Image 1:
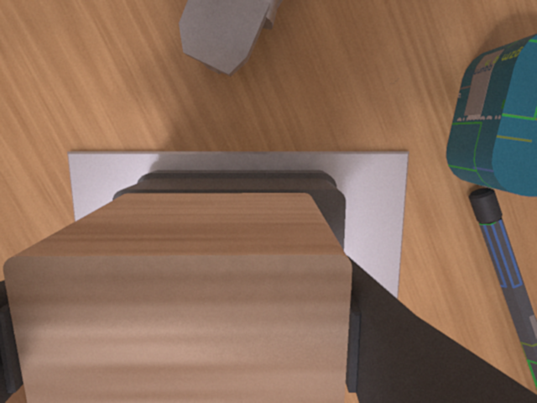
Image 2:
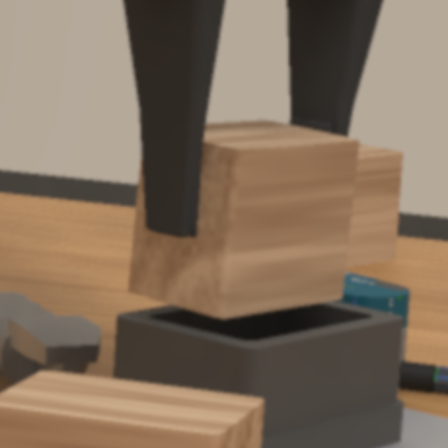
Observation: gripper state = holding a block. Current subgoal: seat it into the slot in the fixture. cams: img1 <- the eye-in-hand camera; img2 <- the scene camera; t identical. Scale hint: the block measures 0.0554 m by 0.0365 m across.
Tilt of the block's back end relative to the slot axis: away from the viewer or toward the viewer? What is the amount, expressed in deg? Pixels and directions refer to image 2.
toward, 0.7 degrees
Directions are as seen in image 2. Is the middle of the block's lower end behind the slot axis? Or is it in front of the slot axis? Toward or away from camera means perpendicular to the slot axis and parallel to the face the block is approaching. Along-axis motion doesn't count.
behind
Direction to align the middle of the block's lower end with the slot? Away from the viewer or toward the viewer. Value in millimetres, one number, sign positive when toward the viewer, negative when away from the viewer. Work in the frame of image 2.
+2.5
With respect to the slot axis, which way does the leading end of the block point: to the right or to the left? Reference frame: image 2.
left
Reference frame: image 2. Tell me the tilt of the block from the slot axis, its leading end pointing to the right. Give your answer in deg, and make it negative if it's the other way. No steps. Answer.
-2.2
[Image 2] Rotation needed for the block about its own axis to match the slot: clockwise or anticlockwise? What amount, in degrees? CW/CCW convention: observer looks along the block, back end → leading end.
0.0 degrees
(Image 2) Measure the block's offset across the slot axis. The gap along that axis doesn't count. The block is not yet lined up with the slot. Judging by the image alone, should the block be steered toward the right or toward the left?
Toward the right
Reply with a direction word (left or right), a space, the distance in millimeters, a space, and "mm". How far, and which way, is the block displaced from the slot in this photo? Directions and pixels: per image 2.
left 7.8 mm
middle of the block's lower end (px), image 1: (218, 253)
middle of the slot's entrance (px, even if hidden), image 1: (230, 271)
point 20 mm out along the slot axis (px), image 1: (222, 300)
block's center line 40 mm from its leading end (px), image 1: (192, 332)
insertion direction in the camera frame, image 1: [0.00, -0.19, 0.98]
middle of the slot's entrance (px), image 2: (262, 316)
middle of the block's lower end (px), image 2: (236, 294)
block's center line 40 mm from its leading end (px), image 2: (251, 157)
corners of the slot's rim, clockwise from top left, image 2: (143, 316), (274, 293), (377, 316), (249, 342)
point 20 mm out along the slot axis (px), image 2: (267, 247)
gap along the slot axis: 5.3 mm
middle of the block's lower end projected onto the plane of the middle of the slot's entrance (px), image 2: (235, 312)
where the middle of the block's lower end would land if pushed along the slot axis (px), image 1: (220, 247)
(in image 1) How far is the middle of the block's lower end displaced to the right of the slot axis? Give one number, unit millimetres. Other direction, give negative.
-5.4
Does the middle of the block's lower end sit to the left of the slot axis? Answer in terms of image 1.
yes
